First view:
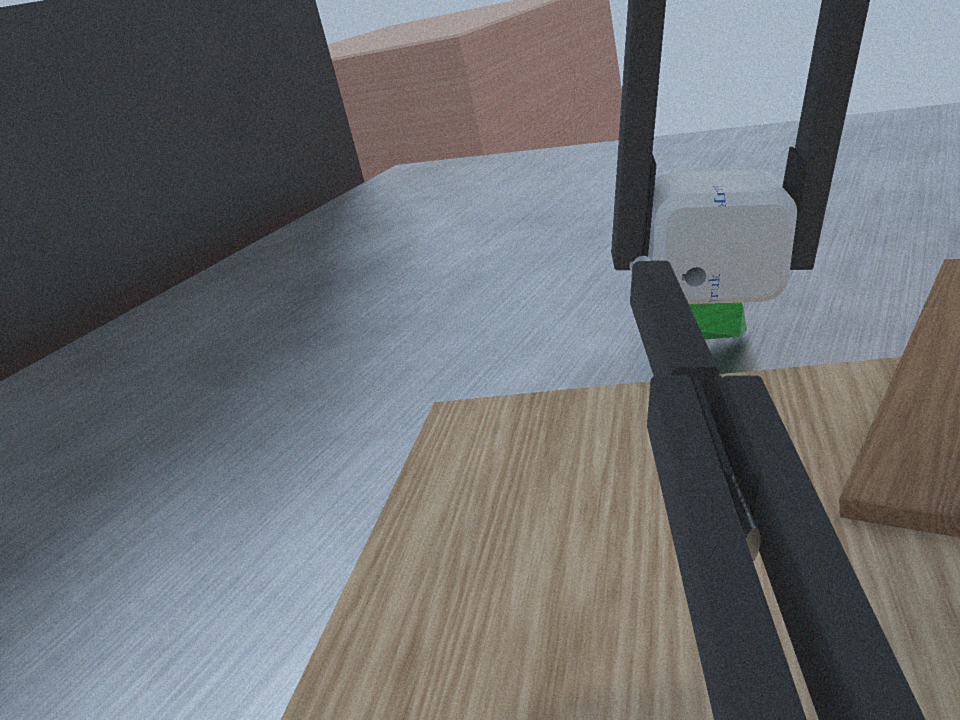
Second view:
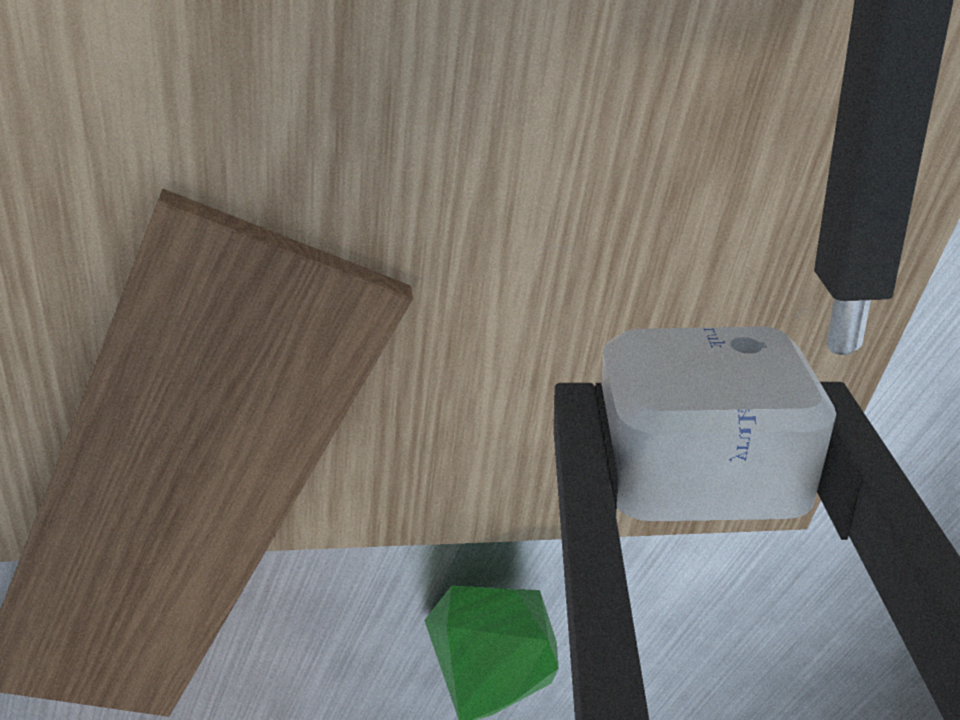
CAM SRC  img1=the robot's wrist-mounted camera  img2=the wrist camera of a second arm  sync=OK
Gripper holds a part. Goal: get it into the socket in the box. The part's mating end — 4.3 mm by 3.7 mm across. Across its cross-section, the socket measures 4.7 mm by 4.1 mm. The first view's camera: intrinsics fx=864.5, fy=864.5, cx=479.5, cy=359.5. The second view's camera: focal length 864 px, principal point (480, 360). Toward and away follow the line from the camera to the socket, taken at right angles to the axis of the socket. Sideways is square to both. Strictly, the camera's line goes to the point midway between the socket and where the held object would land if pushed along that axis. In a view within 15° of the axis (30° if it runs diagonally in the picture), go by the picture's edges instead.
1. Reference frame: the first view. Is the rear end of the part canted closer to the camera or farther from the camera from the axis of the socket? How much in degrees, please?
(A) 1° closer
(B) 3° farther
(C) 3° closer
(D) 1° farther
B
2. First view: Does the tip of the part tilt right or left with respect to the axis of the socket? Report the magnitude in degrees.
Left, 1°
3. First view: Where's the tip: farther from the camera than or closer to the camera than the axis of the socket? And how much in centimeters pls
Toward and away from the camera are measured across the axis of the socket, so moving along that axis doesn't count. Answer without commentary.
Closer, 0.77 cm
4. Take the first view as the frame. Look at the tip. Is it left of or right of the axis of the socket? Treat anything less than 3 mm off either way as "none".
Left
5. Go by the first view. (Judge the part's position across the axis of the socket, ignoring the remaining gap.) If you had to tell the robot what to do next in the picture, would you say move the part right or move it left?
I'd say move it right.
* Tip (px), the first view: (641, 263)
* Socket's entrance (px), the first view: (695, 276)
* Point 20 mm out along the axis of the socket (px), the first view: (715, 322)
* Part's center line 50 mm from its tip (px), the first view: (698, 408)
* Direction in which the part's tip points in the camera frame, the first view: [0.00, -0.51, 0.86]
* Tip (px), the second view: (840, 349)
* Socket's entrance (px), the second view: (745, 345)
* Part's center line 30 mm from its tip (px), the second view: (881, 114)
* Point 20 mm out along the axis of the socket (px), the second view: (770, 204)
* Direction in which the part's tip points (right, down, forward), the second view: [0.06, 0.85, 0.52]
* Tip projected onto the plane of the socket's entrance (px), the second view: (837, 360)
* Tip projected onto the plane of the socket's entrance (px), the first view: (640, 259)
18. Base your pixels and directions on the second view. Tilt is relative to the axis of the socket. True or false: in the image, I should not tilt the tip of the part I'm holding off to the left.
False
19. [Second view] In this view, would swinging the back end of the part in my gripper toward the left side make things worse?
Yes
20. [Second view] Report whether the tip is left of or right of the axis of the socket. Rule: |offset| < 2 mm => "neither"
Right
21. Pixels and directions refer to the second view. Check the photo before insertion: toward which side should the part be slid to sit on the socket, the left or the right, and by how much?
The left, 11.5 mm
